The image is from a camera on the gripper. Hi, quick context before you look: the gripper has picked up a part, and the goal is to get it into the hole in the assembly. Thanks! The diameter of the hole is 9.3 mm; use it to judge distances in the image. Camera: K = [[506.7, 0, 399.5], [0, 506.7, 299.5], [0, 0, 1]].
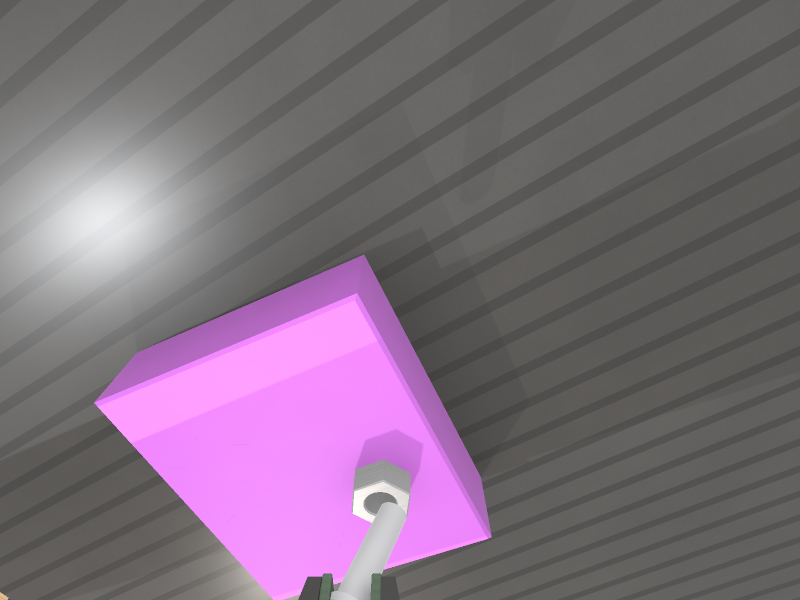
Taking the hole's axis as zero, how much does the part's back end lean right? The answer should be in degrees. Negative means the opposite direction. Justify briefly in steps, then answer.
Tip at [393, 513]
20 mm back along its center line: [360, 580]
If it were straight, that would be at [391, 586]
The difference has a component of 31.3 px left
At about 4.39 px/mm, that's 31.3 / 4.39 = 7.1 mm
Its back end leans asin(7.1 / 20) = 21° that way, so its tip points right
Answer: -21
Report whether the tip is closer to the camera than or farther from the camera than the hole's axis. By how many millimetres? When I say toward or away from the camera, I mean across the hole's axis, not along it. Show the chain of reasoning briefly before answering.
Tip at [393, 513], hole at [380, 504]
Gap along the axis ≈ 12.2 mm
Pushed straight in, it lands at [393, 477]
Its miss has a component of 27.5 px closer to the camera
Scale that way ≈ 2.5 px/mm
Offset = 27.5 / 2.5 = 11.0 mm
Answer: 11.0 mm closer
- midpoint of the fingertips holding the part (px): [353, 593]
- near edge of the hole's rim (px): [380, 493]
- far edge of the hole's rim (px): [380, 515]
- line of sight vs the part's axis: 53°
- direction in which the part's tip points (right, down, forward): [0.36, -0.42, 0.83]
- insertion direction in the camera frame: [0.00, -0.45, 0.89]
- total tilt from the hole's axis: 21°
